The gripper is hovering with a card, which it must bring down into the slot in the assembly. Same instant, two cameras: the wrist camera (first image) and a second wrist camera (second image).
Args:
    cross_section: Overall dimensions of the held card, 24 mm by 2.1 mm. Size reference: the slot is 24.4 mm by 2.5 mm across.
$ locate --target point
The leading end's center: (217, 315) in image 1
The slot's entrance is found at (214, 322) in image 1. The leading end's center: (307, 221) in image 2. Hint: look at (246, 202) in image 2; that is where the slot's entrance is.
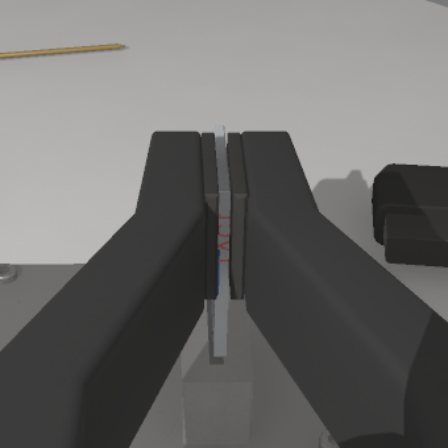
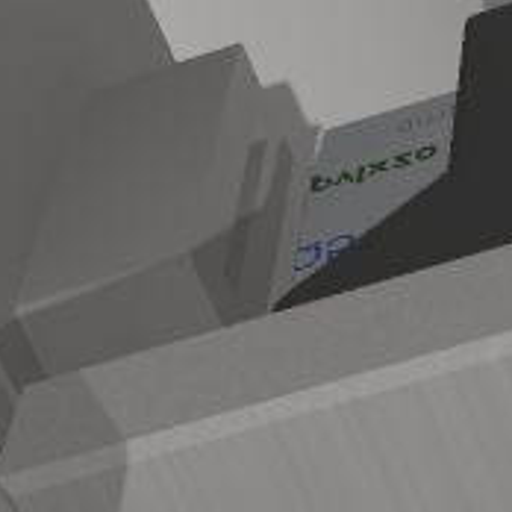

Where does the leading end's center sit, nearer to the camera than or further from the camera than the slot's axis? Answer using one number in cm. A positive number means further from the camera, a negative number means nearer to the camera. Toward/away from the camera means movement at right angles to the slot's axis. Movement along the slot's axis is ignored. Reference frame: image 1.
-0.54
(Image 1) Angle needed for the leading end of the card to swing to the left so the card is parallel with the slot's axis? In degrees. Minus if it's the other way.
-0.4
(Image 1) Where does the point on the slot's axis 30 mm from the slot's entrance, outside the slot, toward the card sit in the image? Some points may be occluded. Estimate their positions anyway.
(216, 180)
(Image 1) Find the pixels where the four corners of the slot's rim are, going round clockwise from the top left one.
(205, 284), (218, 284), (223, 364), (209, 364)
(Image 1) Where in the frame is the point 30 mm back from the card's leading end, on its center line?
(220, 166)
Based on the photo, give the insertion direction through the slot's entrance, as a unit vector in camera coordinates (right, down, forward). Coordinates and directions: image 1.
[0.01, 0.90, 0.44]
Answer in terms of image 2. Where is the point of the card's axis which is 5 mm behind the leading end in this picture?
(368, 203)
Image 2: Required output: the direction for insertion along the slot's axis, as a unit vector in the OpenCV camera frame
[-0.94, 0.30, 0.14]
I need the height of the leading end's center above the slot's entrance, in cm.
0.55 cm
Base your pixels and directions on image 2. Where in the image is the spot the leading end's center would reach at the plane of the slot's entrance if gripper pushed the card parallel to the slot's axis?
(240, 241)
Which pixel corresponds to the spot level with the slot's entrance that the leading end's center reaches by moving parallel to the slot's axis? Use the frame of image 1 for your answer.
(217, 340)
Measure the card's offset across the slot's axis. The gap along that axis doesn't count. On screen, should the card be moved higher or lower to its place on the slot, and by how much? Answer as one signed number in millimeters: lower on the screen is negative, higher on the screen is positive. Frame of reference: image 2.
+2.8 mm
